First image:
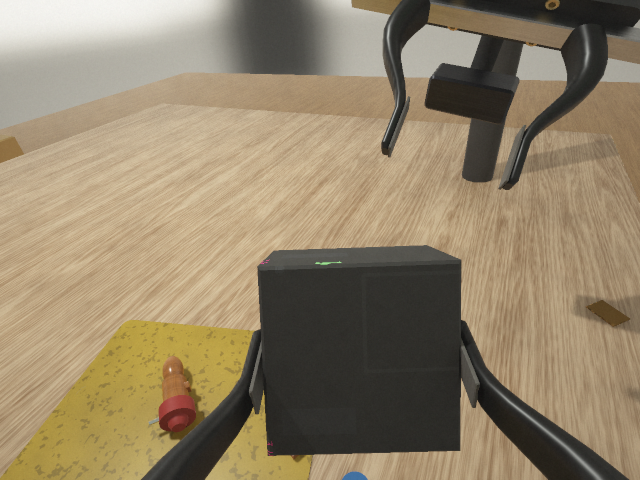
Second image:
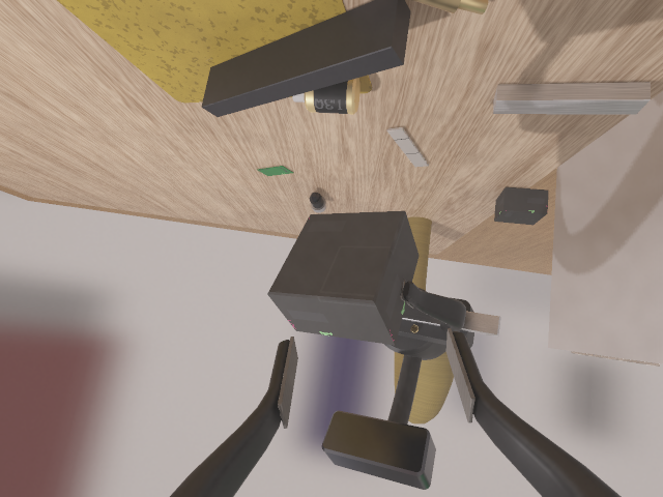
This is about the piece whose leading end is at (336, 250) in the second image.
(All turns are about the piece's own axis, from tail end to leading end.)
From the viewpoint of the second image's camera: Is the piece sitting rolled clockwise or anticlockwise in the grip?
Anticlockwise
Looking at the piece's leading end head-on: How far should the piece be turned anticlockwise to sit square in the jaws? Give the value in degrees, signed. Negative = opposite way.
-2
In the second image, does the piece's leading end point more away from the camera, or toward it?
Toward
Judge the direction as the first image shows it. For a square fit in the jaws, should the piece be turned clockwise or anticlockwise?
Anticlockwise
